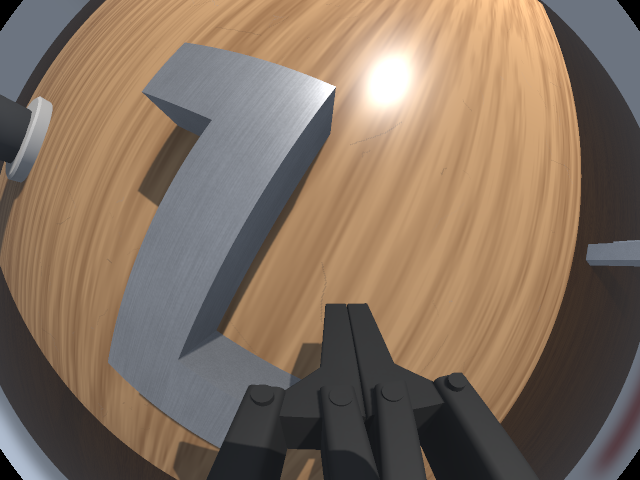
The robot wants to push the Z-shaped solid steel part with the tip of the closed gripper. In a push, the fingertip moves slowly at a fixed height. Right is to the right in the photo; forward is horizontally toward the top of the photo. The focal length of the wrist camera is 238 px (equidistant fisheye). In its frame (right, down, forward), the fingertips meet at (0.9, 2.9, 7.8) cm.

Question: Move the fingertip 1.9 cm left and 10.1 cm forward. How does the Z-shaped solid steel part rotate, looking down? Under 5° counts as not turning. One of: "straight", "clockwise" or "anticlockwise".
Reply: anticlockwise

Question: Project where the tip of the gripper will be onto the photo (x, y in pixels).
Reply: (295, 70)

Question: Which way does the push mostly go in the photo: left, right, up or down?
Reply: up
